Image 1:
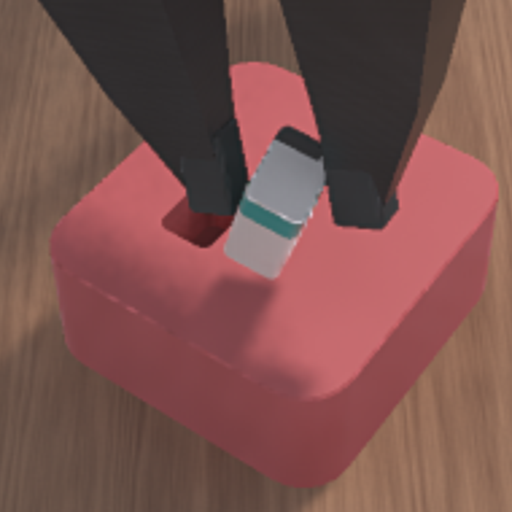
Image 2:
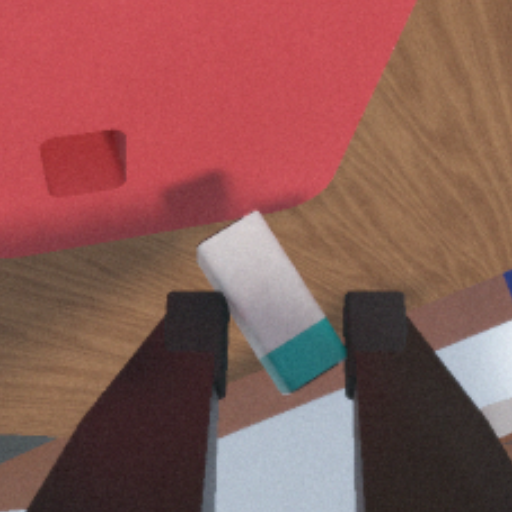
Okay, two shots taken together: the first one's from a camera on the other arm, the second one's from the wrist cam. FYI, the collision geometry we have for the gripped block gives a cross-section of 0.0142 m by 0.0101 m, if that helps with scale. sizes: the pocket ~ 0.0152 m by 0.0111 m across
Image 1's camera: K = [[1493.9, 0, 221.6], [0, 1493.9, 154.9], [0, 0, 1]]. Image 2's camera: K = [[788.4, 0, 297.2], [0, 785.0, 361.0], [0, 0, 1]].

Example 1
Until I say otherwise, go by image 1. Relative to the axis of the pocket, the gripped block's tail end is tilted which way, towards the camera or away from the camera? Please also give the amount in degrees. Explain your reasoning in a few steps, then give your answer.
Leading end at (266, 233)
20 mm back along its center line: (287, 184)
If it were straight, that would be at (265, 147)
The difference has a component of 31.5 px towards the camera
At about 4.67 px/mm, that's 31.5 / 4.67 = 6.7 mm
Its tail end leans asin(6.7 / 20) = 20° that way, so its leading end points away from the camera
=> Towards, 20°
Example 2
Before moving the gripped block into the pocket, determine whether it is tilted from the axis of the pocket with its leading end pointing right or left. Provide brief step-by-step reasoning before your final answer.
Leading end at (266, 233)
20 mm back along its center line: (287, 184)
If it were straight, that would be at (265, 147)
The difference has a component of 19.8 px right
At about 6.5 px/mm, that's 19.8 / 6.5 = 3.0 mm
Its tail end leans asin(3.0 / 20) = 9° that way, so its leading end points left
=> Left
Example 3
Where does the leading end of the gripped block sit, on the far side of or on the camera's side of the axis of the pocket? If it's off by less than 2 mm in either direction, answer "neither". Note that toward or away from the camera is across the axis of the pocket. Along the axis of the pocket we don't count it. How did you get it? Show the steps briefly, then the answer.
Image 1: leading end at (266, 233), pocket at (207, 211)
Image 2: leading end at (225, 235), pocket at (85, 165)
Let g be the gap along the axis, d the offset away from image 1's camera, and s the offset to the right in image 1
s ≈ 10.0 mm
In image 1 it looks -4.1 mm out along the axis: 0.67 g + 0.74 d - 0.02 s = -4.1
In image 2 it looks 13.4 mm out along the axis: 0.86 g - 0.43 d - 0.28 s = 13.4
Solving: g = 11.2 mm, d = -15.4 mm
=> Camera's side
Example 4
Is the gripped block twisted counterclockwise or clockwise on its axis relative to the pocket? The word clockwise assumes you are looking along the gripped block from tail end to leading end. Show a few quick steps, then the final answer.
Across its leading end, its midline runs from (239, 218) to (294, 247)
Matched to the pocket, that would run from (242, 214) to (291, 251)
So it's rolled about 10° counterclockwise
=> Counterclockwise
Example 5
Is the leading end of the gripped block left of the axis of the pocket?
No
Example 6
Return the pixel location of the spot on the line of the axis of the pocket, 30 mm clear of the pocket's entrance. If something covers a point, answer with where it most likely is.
(200, 87)
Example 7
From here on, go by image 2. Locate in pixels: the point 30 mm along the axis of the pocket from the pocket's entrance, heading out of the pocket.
(138, 369)
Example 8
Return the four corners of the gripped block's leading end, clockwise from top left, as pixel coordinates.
(195, 244), (258, 206), (250, 228), (195, 262)
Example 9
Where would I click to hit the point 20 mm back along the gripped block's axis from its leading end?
(298, 350)
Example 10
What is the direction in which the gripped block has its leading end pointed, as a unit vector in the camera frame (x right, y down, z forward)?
[-0.54, -0.84, -0.03]
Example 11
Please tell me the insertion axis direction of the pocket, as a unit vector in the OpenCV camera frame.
[-0.29, -0.93, 0.24]
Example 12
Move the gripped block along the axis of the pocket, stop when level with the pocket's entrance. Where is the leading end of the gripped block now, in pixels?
(205, 169)
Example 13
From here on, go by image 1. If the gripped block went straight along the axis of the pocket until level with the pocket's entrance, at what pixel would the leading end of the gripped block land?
(267, 276)
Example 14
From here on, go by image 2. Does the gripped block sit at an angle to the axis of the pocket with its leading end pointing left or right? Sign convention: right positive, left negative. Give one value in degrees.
-17
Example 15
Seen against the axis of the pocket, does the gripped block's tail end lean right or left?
Right
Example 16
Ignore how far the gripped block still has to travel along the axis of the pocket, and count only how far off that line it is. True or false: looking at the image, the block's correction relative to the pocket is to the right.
False
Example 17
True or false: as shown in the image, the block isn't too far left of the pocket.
True
